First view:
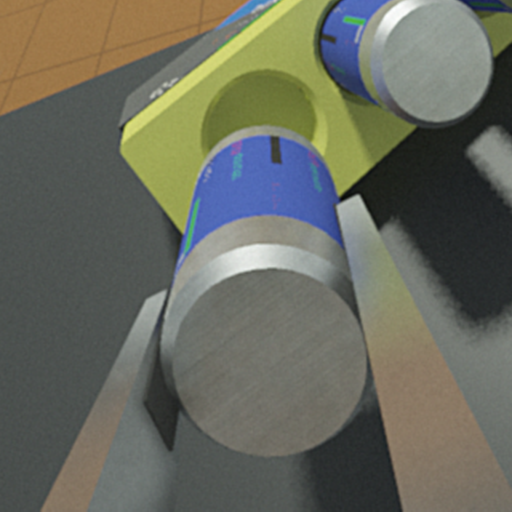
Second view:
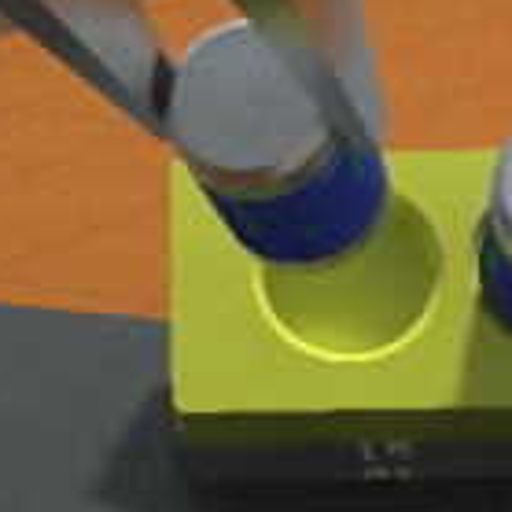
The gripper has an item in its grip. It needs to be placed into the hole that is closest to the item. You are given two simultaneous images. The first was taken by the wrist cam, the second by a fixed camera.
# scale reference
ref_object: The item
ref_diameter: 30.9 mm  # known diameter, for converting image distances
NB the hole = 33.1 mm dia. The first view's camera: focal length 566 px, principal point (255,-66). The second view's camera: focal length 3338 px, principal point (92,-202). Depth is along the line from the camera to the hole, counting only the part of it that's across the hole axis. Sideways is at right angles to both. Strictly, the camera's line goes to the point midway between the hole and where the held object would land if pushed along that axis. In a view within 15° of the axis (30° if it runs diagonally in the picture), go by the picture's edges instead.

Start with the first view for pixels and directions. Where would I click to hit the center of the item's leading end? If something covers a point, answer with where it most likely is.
(265,190)
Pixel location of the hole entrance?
(265,134)
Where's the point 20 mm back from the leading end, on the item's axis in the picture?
(266,241)
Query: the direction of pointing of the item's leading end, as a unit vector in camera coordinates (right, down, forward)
[0.00, -0.03, 1.00]
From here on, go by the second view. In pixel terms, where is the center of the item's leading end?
(309,197)
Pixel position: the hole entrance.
(347,268)
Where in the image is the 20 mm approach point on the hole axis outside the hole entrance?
(347,232)
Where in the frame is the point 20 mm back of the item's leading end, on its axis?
(285,157)
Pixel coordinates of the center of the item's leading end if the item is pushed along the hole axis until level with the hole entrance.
(311,262)
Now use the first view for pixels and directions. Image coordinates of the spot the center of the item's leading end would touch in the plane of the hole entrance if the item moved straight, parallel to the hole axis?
(243,146)
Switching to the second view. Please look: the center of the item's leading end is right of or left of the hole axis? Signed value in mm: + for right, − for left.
-7.0
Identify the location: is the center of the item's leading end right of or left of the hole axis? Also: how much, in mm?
7.0 mm left
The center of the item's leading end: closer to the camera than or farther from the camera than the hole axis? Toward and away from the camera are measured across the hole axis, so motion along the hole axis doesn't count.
Farther
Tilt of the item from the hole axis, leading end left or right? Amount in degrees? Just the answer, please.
12 degrees right
